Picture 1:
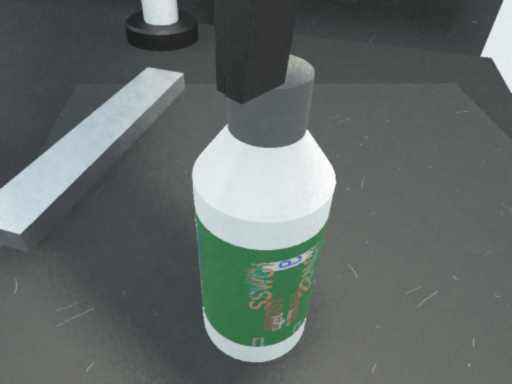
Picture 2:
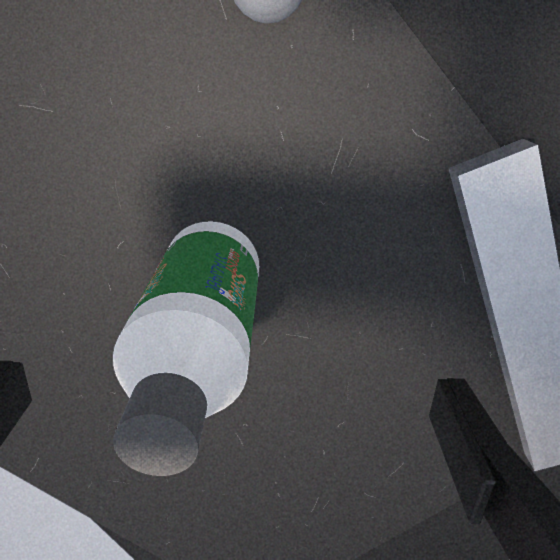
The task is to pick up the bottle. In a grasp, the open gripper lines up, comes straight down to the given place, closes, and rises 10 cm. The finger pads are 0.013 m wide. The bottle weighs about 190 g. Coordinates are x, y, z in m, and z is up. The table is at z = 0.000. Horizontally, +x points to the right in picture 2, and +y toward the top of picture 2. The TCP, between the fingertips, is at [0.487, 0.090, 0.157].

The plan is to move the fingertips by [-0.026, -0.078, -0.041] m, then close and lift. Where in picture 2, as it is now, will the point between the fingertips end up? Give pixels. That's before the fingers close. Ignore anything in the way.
[187, 472]

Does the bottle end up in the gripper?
No.

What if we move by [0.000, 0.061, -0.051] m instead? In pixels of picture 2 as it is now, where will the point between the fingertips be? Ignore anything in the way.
[239, 112]

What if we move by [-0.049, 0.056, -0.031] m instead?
[46, 141]
